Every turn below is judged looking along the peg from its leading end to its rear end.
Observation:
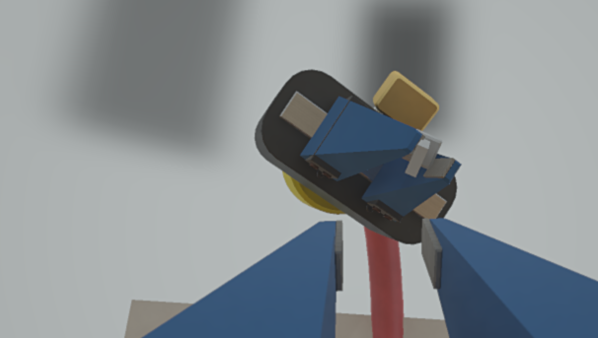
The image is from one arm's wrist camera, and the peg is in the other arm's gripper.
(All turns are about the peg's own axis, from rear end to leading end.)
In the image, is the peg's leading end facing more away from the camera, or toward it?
toward
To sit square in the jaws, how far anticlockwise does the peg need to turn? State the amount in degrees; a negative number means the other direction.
-14
